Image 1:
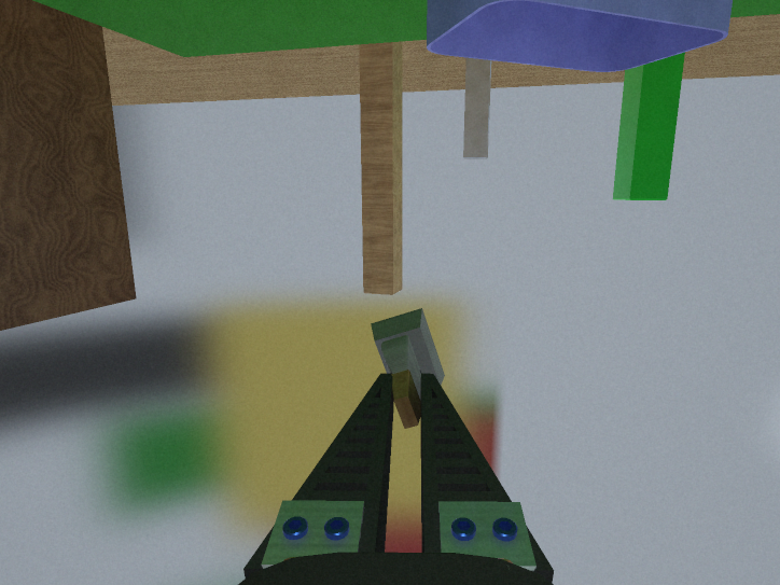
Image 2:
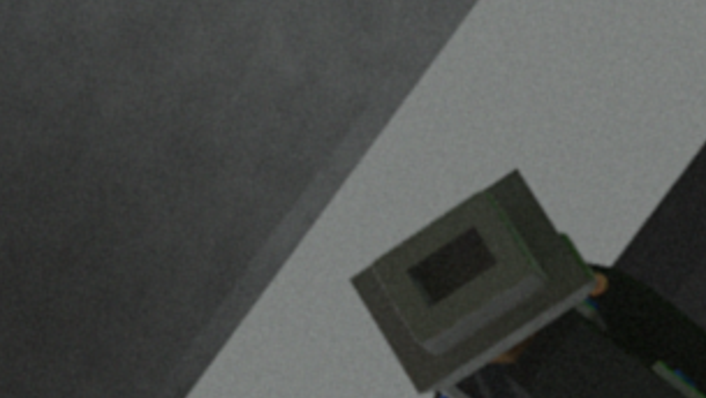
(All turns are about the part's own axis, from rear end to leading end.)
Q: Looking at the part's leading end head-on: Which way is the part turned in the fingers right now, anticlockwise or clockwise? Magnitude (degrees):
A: Clockwise, 18.3 degrees
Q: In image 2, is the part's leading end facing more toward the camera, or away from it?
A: Toward
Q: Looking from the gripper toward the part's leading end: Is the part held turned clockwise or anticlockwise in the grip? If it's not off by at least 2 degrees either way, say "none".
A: Anticlockwise
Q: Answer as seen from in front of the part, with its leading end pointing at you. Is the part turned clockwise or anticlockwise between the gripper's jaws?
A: Clockwise
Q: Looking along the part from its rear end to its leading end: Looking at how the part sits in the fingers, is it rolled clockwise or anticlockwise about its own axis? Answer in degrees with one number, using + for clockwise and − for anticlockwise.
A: -18.3
